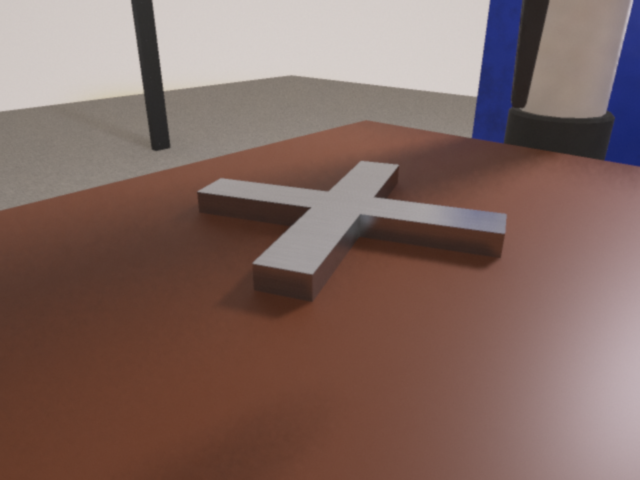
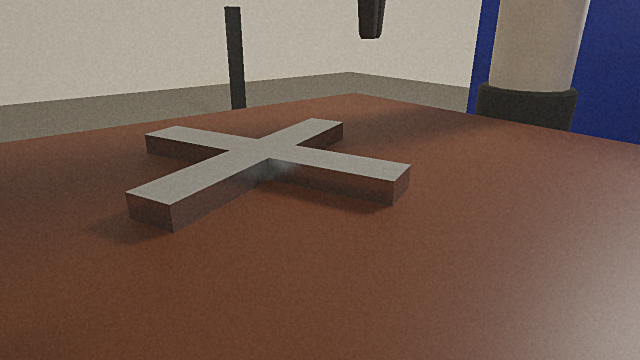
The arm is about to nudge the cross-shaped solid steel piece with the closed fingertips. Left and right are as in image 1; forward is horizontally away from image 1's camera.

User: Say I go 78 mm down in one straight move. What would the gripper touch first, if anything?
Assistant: The table
